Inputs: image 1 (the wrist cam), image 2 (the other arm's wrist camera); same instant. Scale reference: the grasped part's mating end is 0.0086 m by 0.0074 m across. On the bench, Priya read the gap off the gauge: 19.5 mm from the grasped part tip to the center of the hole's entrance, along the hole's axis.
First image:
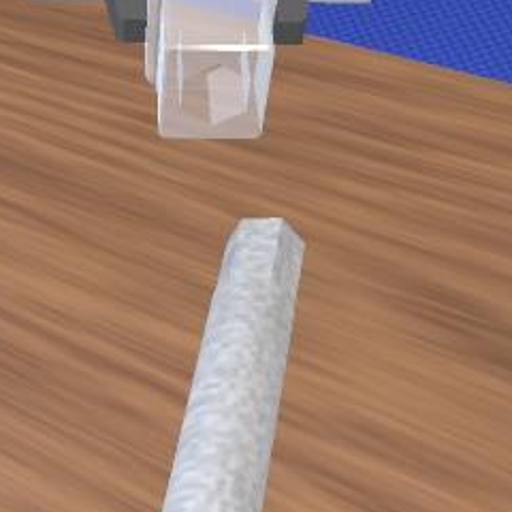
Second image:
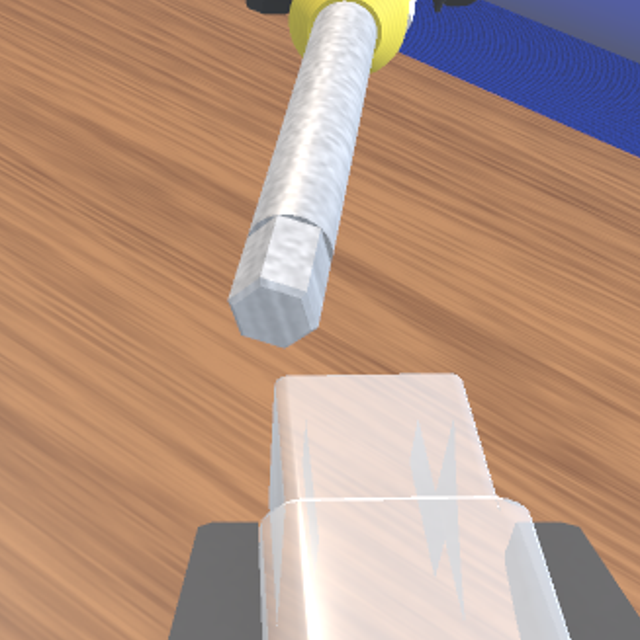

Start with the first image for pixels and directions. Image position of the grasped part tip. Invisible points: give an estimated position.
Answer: (265, 240)
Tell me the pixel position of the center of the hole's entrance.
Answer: (214, 95)
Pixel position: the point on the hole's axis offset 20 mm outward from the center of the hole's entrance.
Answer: (224, 213)
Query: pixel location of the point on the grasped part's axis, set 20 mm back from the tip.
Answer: (238, 375)
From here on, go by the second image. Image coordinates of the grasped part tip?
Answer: (271, 317)
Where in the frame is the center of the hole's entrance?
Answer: (358, 440)
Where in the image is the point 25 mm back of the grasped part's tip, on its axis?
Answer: (310, 167)
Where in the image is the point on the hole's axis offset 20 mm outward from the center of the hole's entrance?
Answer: (331, 272)
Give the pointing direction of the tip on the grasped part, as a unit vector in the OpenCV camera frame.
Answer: [-0.20, 0.70, -0.68]
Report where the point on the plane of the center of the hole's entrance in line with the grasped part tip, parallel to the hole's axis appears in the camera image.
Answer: (285, 483)
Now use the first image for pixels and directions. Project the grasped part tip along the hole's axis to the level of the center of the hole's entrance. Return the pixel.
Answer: (252, 126)
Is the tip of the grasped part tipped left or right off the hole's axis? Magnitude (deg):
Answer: 12° right
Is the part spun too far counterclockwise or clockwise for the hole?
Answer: Clockwise
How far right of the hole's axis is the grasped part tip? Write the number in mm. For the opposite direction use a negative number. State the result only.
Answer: 4.1
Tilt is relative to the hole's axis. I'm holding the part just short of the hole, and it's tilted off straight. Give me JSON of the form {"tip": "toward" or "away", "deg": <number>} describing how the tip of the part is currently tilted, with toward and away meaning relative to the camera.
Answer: {"tip": "away", "deg": 5}
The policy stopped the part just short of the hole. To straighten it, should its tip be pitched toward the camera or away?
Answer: Its tip should be pitched toward the camera.
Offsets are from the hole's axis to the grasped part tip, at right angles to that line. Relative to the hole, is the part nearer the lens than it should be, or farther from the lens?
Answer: Farther
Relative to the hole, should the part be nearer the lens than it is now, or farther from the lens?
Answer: Nearer
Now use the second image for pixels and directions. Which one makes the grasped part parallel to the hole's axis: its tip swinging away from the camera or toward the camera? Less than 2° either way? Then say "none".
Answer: none
